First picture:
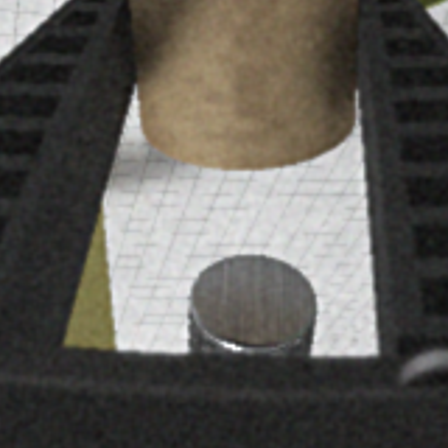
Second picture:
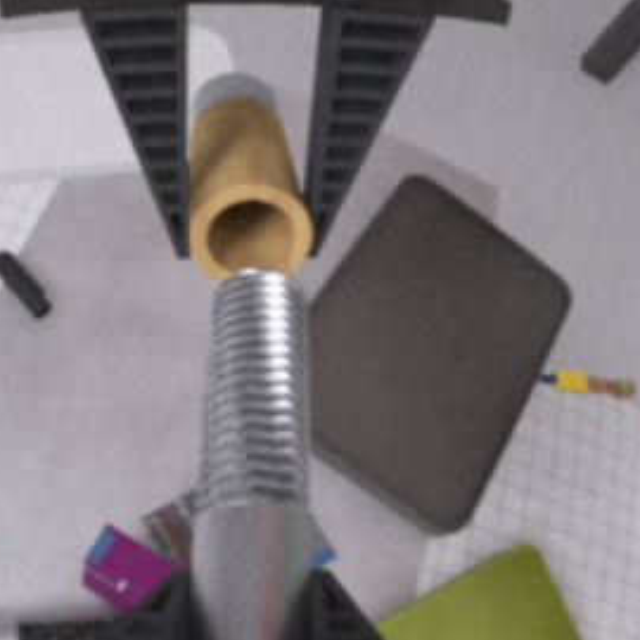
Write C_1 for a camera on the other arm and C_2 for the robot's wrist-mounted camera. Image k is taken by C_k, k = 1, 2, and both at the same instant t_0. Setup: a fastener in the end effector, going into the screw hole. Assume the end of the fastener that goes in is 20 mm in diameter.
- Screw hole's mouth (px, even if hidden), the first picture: (248, 115)
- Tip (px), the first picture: (253, 297)
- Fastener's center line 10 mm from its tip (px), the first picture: (250, 337)
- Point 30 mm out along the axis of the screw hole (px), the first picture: (254, 288)
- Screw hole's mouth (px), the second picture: (250, 238)
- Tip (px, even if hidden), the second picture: (259, 300)
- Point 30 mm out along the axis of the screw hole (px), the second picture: (259, 306)
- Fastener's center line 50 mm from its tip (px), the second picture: (252, 506)
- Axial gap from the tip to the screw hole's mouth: 30.3 mm
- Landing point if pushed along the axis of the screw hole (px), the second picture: (250, 231)
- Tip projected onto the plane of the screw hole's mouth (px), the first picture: (246, 121)

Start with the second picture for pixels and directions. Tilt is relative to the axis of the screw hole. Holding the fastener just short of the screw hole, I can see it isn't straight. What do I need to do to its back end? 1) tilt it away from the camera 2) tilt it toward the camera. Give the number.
2

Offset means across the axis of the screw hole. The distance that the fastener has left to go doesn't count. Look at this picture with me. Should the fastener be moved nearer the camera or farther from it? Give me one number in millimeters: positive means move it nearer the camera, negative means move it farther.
-1.8 mm

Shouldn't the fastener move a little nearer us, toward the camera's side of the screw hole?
No

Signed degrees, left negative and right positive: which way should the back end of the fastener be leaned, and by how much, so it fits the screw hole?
+6.5°

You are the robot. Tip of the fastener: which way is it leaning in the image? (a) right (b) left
a
